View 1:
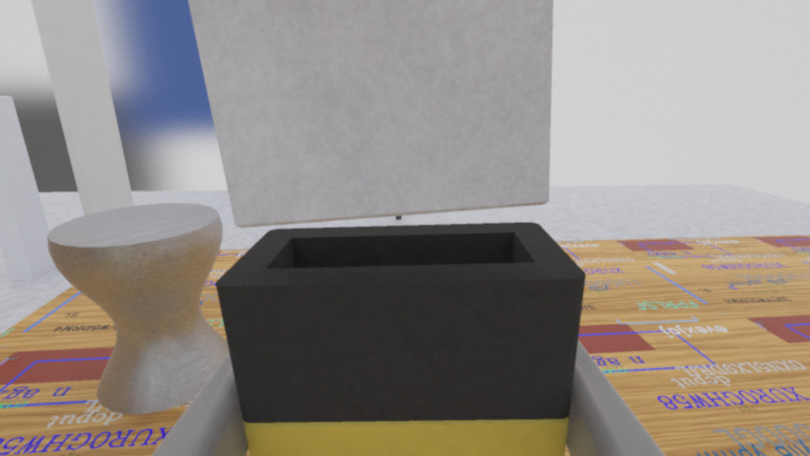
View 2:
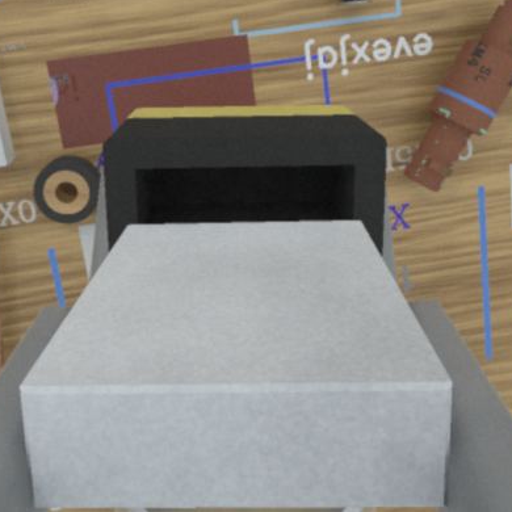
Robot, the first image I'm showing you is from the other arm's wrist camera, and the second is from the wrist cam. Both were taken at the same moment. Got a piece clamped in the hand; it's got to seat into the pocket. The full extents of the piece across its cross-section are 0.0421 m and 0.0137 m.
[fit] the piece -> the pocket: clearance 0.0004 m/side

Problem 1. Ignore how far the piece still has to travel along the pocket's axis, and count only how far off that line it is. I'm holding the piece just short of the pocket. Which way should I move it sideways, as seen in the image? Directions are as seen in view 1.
Right.
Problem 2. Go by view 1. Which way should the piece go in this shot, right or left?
It should go right.
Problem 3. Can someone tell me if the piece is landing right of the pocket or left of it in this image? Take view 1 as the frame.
It's landing left of it.
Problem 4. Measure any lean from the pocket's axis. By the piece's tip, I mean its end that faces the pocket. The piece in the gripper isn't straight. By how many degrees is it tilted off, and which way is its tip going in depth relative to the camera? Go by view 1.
2°, tip toward the camera
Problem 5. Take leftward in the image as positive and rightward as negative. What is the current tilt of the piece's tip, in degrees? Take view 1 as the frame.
-3°
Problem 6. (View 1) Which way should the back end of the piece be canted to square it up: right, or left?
It should be canted right.
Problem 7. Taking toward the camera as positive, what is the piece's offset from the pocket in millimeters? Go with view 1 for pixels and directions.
7.5 mm
